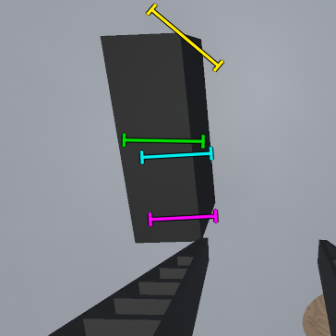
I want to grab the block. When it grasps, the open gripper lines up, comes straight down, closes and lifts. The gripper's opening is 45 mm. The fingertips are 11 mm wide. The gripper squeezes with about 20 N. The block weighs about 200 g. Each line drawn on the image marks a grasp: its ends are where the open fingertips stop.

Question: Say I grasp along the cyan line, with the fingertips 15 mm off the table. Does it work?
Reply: Yes.
